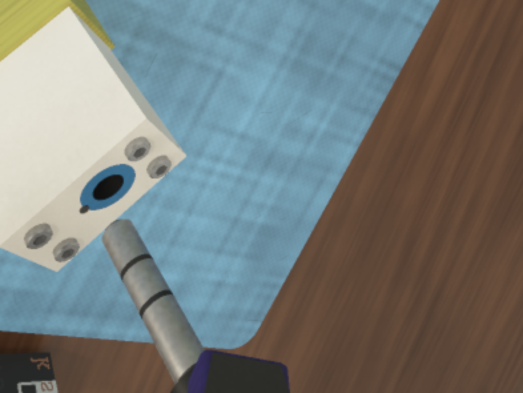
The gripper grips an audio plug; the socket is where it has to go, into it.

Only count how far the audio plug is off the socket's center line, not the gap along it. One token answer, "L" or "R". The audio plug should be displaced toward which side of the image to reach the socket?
R

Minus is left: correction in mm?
2.5 mm

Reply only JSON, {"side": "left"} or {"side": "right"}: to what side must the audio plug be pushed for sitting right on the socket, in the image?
{"side": "right"}

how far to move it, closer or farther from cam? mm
farther, 1.4 mm

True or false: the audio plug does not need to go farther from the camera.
False
